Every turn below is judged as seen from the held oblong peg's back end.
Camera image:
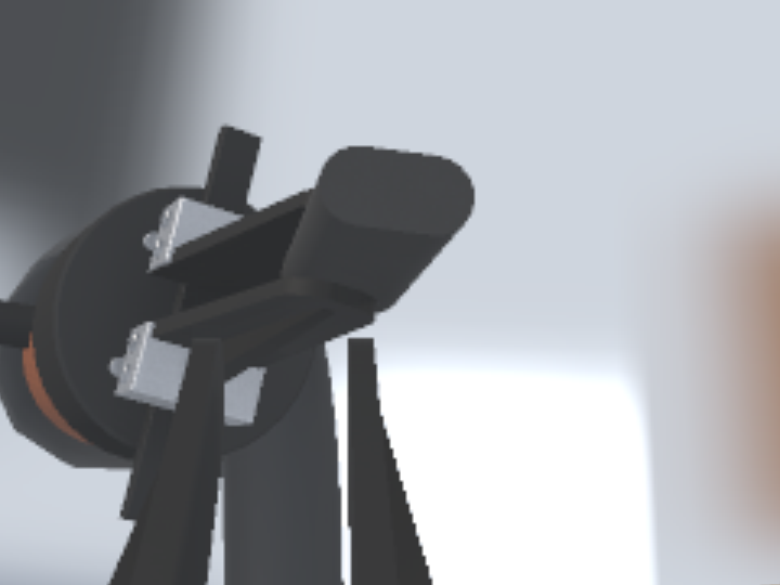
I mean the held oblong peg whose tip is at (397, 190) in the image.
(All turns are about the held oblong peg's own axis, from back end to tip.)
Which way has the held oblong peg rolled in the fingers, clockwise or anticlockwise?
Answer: clockwise
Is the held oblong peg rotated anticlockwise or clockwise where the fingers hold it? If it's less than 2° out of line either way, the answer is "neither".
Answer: clockwise
